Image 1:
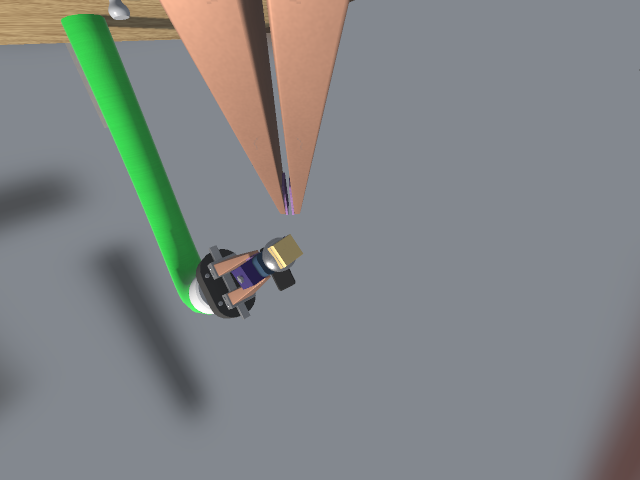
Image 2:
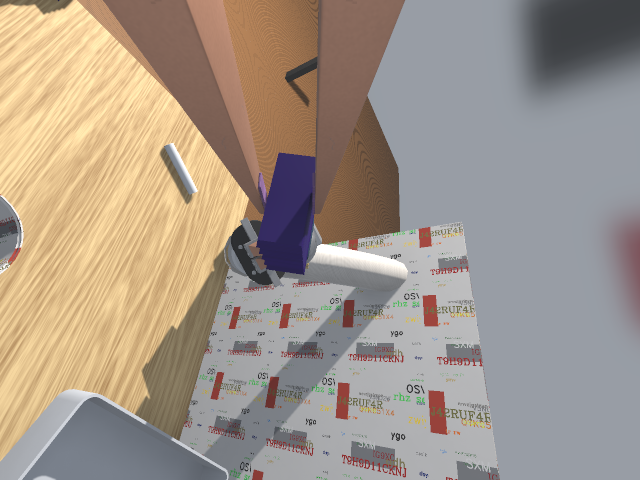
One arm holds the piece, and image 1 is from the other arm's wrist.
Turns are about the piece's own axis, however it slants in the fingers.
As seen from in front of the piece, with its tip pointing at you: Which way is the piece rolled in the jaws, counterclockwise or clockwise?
Counterclockwise
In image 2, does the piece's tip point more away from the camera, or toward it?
Away
